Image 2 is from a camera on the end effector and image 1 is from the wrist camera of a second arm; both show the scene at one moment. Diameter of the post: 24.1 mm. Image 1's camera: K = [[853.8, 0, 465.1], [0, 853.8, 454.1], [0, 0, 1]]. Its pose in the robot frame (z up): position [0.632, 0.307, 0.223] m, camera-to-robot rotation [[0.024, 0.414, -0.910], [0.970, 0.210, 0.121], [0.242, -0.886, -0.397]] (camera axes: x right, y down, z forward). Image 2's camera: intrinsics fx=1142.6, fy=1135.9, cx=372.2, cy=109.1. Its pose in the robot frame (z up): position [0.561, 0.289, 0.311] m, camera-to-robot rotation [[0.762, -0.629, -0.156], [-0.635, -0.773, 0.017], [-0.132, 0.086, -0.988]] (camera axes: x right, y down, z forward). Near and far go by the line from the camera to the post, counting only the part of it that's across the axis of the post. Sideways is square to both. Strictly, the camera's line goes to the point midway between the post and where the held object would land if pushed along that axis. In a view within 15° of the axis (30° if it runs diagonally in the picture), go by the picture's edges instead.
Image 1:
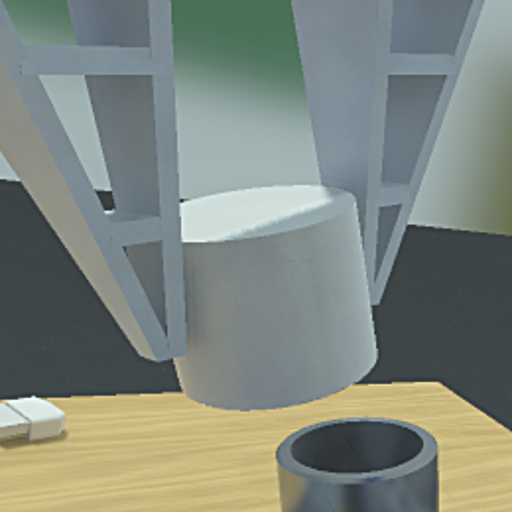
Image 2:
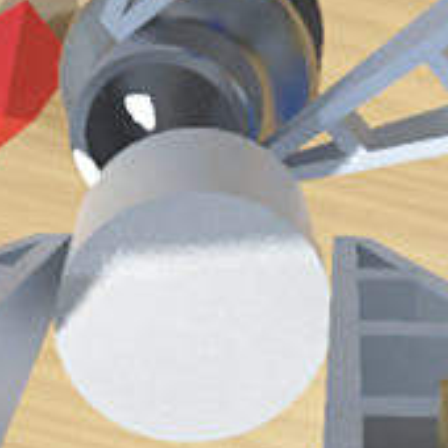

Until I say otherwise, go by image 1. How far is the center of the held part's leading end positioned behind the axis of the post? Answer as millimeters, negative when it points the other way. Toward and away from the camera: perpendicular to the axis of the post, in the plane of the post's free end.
4

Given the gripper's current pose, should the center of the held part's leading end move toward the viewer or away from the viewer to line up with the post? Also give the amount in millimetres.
4 mm toward

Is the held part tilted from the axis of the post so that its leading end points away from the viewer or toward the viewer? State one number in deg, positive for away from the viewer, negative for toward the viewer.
5

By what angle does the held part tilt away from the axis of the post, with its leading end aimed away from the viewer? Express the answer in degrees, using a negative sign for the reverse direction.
5

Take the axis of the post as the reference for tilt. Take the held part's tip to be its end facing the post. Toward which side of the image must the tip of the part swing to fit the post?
Left

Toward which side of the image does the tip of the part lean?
Right
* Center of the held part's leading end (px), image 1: (280, 367)
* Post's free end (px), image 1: (357, 445)
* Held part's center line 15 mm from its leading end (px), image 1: (260, 267)
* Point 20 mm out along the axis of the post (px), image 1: (350, 313)
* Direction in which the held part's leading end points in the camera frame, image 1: [0.08, 0.86, 0.50]
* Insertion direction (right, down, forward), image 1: [0.00, 0.91, 0.41]
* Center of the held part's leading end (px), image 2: (195, 238)
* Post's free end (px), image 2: (161, 136)
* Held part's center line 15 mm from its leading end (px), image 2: (196, 289)
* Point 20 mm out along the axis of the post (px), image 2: (133, 189)
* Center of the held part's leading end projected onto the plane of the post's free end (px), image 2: (207, 204)
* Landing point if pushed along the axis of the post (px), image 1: (287, 441)
